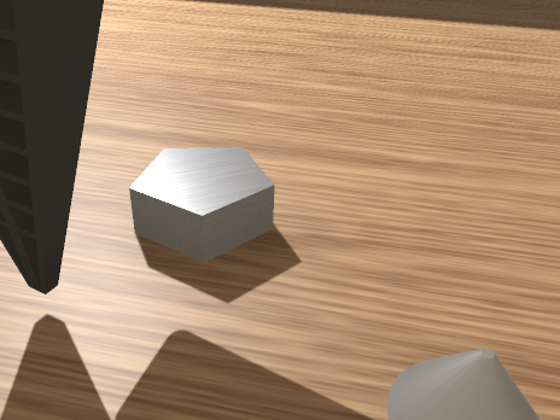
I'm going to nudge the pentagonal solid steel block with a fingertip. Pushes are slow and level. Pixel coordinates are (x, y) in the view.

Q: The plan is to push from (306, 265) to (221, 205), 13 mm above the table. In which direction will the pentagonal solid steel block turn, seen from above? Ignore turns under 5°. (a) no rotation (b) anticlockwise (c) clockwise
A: a
